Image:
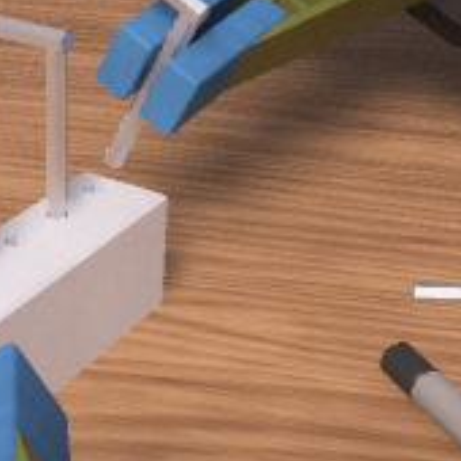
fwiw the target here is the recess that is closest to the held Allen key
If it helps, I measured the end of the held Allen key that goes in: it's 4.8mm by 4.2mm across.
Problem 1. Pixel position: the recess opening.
(94, 189)
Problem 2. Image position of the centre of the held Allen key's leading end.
(112, 161)
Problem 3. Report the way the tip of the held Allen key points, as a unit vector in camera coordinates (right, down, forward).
[-0.34, 0.55, 0.76]
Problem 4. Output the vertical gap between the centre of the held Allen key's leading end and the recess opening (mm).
4.3 mm
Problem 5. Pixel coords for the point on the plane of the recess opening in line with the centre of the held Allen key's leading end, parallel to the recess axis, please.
(111, 179)
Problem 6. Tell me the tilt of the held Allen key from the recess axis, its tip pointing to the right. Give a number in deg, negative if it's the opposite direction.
-20
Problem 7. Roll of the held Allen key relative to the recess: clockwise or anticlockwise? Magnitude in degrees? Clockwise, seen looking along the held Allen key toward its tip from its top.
Can't tell exactly from this view: somewhere between 37 deg clockwise and 22 deg anticlockwise. A closer look or another angle would help.
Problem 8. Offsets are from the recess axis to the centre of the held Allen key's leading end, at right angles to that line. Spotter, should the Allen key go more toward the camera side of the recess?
Yes
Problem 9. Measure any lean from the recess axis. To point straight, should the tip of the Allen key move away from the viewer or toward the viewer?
toward
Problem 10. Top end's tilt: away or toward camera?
toward
